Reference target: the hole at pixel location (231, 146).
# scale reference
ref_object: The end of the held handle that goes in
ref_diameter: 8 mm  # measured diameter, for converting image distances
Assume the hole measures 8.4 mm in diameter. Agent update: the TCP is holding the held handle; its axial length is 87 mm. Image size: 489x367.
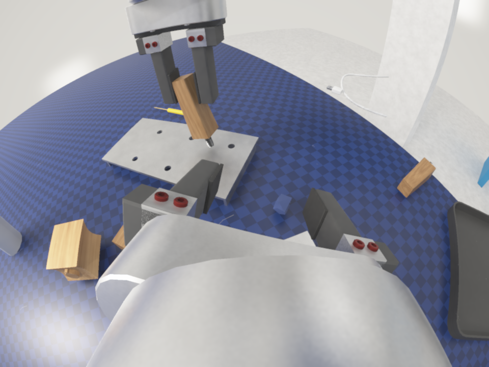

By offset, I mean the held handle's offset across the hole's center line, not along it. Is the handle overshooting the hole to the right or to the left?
left

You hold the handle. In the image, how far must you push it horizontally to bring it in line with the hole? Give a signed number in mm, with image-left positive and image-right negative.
-23.4 mm

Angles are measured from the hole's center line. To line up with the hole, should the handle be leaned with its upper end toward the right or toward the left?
Its upper end should be leaned toward the right.

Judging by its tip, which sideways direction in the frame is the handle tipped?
Right

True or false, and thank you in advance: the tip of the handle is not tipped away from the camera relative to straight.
True

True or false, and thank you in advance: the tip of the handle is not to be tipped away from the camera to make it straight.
False

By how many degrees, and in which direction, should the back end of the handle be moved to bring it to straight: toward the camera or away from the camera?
9°, toward the camera
